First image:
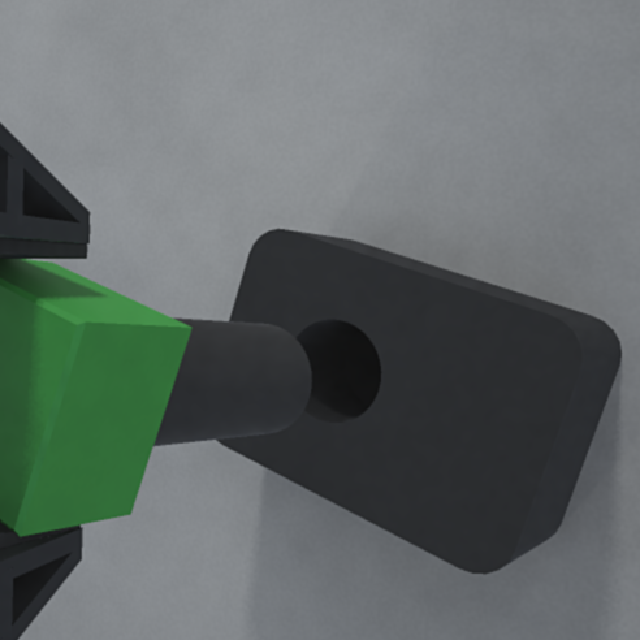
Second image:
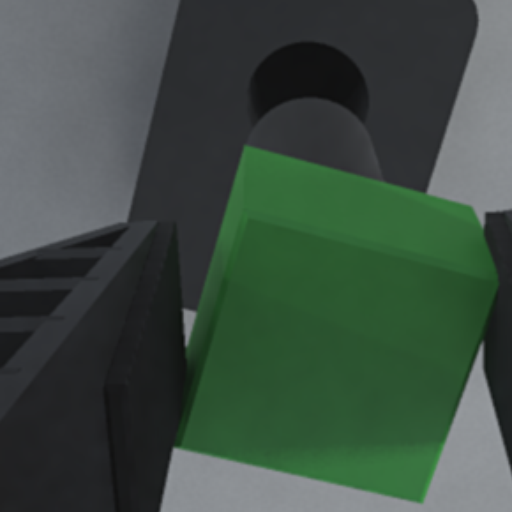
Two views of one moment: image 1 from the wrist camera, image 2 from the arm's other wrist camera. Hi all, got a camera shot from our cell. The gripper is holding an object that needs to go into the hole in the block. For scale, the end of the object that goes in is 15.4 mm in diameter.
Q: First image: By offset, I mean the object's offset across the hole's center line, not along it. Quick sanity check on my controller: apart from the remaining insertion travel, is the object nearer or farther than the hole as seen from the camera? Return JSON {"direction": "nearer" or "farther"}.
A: {"direction": "nearer"}
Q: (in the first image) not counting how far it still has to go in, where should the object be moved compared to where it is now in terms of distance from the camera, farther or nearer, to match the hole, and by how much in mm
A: farther, 1.0 mm
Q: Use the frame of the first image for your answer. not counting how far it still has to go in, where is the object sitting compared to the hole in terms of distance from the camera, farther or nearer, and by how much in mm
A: nearer, 1.0 mm
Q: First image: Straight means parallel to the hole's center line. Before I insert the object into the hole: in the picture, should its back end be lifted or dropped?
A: Dropped
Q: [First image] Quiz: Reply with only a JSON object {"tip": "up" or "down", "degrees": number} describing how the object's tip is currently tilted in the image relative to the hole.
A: {"tip": "down", "degrees": 2}
